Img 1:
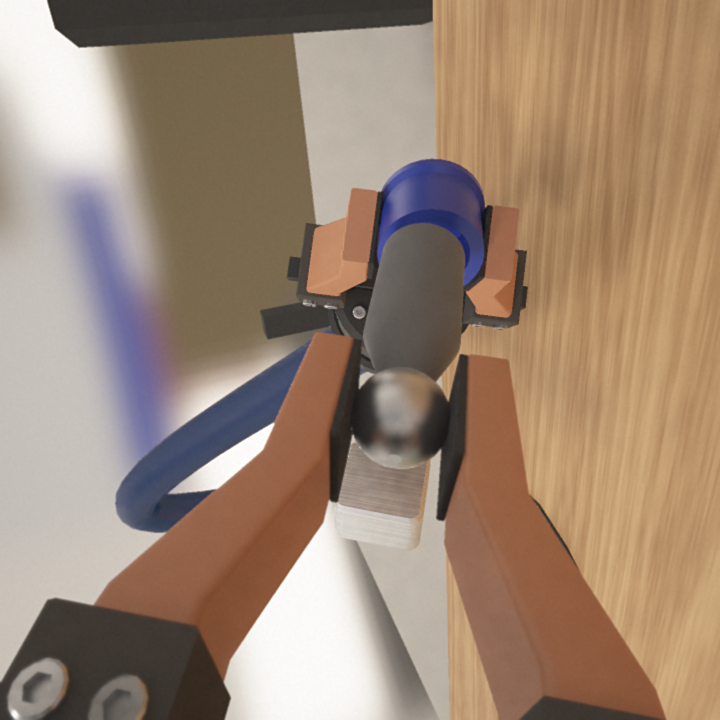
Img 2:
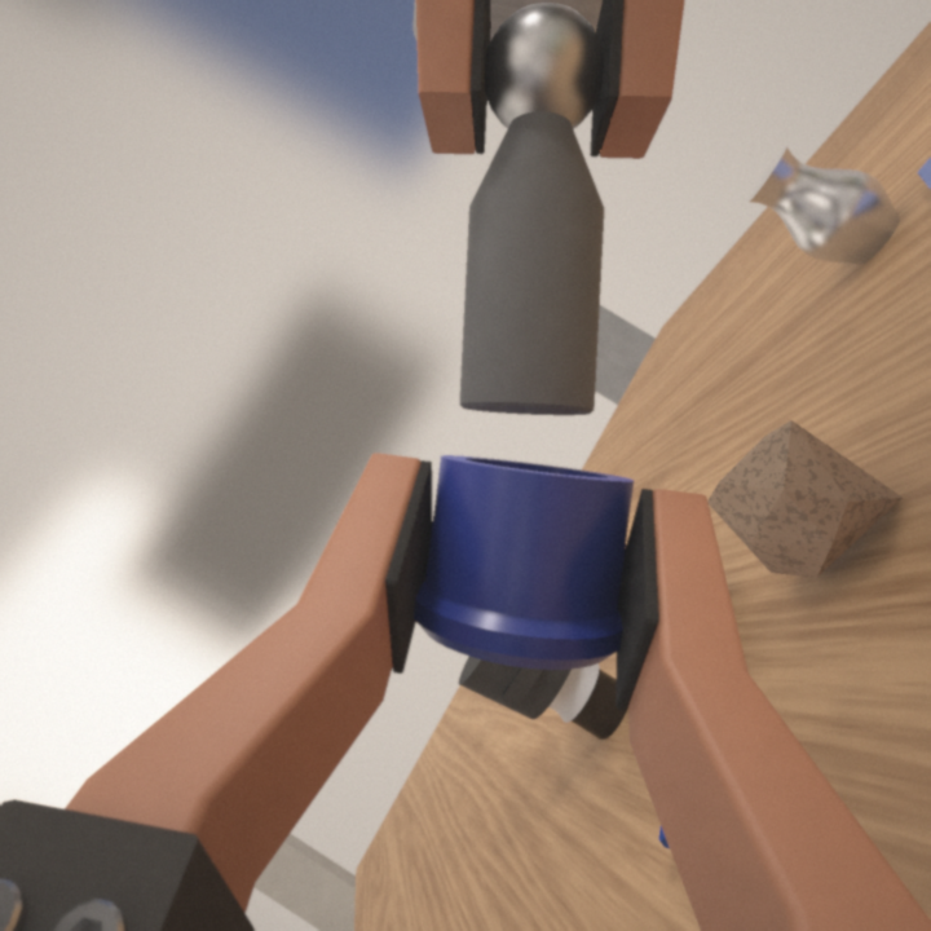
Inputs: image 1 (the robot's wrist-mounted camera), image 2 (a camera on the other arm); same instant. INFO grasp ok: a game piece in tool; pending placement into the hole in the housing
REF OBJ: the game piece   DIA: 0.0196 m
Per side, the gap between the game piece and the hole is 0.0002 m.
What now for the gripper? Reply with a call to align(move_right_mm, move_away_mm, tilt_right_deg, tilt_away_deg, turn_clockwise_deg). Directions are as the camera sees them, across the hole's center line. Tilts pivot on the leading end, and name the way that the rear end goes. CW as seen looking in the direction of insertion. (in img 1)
align(1.7, 4.9, 4, 2, 0)
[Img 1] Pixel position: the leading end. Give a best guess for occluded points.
[423, 258]
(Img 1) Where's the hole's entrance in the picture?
[430, 255]
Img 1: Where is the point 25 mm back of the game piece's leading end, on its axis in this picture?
[413, 327]
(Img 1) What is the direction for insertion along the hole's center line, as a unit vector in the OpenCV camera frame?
[0.10, -0.72, 0.69]
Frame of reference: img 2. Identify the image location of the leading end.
[526, 411]
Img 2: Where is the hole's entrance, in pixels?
[536, 467]
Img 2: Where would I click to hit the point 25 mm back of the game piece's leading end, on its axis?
[534, 240]
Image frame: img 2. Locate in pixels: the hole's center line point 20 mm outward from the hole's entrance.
[554, 324]
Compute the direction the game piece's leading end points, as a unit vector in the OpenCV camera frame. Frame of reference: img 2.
[-0.05, 1.00, 0.01]
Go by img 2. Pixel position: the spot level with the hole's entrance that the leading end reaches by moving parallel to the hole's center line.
[519, 464]
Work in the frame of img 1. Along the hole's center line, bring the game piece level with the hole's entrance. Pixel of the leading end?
[423, 239]
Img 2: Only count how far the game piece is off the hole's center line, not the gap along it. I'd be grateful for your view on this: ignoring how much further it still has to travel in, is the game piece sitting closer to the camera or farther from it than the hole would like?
farther
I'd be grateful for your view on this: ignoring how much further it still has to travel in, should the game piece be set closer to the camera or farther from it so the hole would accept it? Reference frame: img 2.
closer
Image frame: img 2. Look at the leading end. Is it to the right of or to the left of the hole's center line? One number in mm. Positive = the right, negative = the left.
-2
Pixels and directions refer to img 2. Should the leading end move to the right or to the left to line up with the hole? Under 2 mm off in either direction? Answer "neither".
Right
